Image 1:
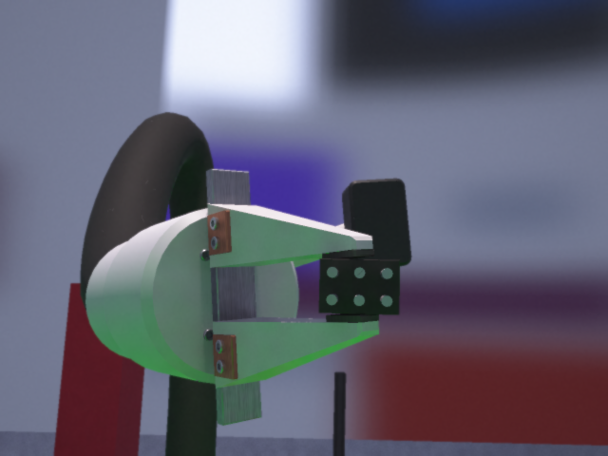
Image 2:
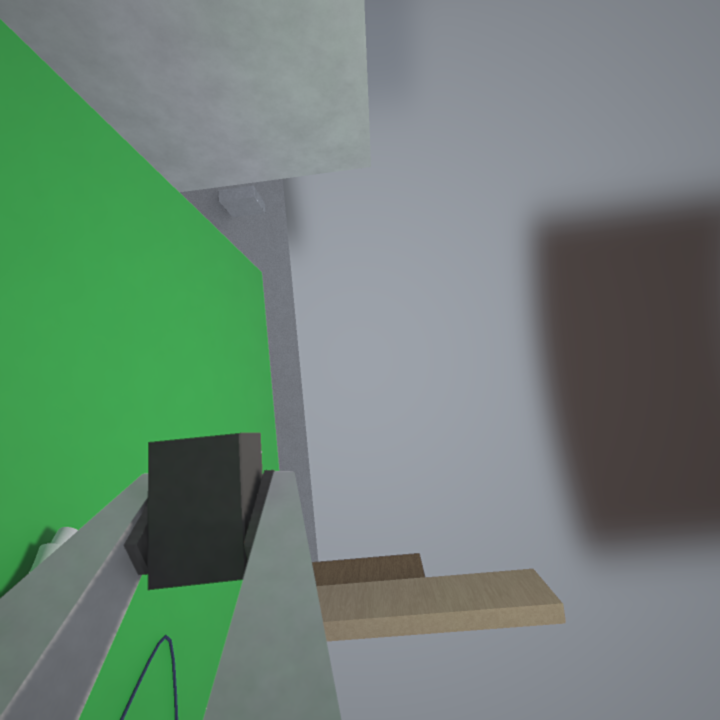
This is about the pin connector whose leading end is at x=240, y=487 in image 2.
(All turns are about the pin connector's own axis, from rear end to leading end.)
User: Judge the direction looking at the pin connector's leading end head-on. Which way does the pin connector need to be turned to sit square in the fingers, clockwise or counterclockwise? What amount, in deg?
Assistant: Counterclockwise, 5.0°

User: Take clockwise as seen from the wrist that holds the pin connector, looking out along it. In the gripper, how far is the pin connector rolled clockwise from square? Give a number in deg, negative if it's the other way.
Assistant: -5.0

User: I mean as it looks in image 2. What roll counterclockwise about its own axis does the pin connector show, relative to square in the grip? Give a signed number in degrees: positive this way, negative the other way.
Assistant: +5.0

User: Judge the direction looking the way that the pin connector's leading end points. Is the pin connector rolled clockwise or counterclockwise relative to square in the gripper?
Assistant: Counterclockwise
